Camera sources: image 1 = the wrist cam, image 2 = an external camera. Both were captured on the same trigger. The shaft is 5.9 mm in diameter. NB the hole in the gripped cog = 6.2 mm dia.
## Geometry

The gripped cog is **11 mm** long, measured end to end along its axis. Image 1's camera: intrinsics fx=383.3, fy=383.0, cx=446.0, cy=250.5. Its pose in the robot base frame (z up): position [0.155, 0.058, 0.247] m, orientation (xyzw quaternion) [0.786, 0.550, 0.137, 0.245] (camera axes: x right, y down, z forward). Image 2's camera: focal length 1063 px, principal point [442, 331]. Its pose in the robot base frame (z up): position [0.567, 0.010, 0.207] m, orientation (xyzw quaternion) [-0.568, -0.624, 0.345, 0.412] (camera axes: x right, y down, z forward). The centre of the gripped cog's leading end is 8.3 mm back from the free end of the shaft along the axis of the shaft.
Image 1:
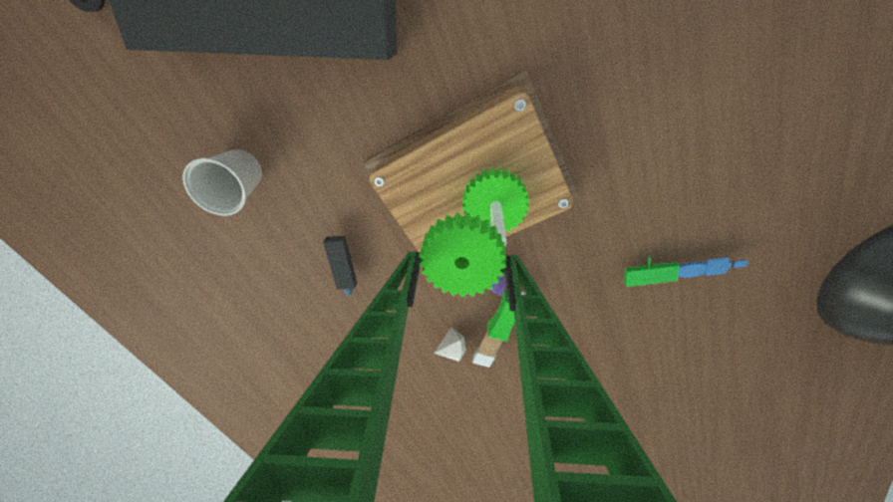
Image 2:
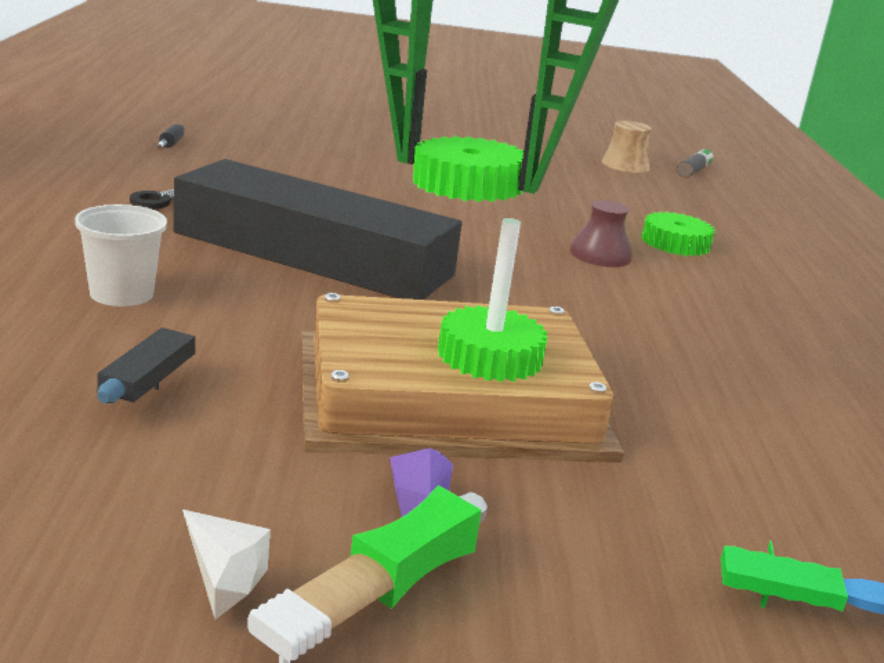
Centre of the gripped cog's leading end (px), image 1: [463, 249]
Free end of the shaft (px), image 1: [500, 242]
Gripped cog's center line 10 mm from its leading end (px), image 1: [462, 262]
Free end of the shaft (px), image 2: [511, 221]
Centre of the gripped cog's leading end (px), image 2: [468, 184]
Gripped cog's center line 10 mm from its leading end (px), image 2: [471, 153]
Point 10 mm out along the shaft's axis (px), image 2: [516, 191]
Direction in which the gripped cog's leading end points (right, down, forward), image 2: [-0.08, 0.91, 0.42]
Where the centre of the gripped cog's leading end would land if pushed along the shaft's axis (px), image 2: [465, 208]
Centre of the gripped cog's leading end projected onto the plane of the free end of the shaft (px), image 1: [463, 239]
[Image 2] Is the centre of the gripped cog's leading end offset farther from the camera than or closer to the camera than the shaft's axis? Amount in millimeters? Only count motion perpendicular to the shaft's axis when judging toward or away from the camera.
6 mm farther
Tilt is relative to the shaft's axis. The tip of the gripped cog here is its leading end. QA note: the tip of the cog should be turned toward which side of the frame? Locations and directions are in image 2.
Left
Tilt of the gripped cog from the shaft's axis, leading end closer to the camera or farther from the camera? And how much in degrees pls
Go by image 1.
0 degrees
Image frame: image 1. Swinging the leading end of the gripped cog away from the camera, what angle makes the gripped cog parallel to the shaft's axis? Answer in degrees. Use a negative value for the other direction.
0
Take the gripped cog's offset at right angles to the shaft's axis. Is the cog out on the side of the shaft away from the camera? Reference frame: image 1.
No
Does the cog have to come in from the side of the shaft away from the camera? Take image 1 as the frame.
No
